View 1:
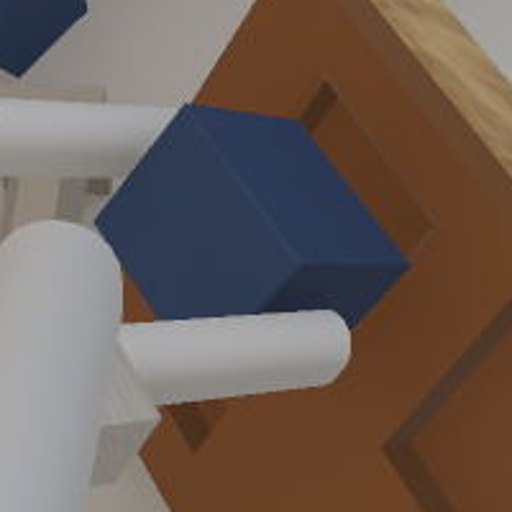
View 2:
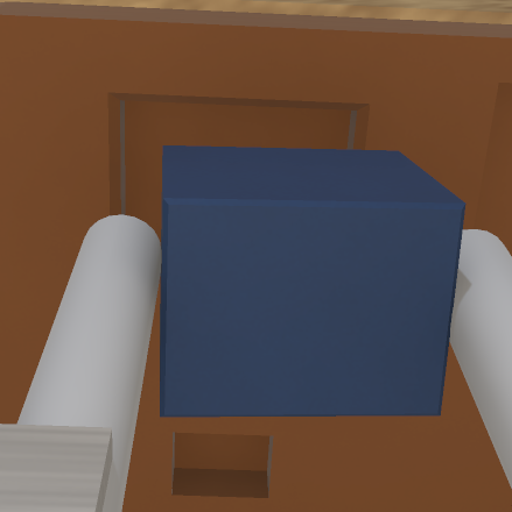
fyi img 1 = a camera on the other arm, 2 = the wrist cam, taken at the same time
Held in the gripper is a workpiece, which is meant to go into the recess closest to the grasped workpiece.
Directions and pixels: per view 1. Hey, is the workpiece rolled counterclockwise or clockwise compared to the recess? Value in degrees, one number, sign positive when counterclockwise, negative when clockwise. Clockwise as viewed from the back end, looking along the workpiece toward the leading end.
0
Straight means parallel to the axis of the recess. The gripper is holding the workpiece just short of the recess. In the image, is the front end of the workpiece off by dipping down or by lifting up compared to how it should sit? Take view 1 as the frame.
down
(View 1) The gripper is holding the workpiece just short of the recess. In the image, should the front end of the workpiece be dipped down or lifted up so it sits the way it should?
up
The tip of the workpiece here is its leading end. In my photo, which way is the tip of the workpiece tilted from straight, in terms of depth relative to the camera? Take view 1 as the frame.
Away from the camera
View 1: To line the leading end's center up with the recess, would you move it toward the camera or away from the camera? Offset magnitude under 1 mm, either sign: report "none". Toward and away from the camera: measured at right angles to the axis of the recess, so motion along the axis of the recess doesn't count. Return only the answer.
Away
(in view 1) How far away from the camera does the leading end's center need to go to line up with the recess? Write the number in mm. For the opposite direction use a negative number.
3
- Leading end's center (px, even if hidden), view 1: (307, 245)
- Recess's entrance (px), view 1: (329, 207)
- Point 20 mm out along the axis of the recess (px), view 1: (264, 207)
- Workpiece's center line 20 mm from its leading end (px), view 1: (249, 243)
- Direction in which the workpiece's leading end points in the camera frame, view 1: [0.61, 0.02, 0.79]
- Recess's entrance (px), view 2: (234, 196)
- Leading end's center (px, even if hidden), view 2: (276, 236)
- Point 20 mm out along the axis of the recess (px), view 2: (234, 239)
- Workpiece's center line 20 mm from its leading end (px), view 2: (291, 271)
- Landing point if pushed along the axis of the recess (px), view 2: (274, 214)
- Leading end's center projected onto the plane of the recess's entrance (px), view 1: (339, 244)
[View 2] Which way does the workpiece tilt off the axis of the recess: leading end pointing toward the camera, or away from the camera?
Away
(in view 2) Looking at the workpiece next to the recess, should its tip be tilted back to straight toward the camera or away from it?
Its tip should be tilted back toward the camera.
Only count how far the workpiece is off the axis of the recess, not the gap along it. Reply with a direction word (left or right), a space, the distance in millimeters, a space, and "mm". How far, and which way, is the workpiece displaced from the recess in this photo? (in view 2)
right 8 mm
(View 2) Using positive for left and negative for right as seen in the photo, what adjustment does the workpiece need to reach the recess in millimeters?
+8 mm
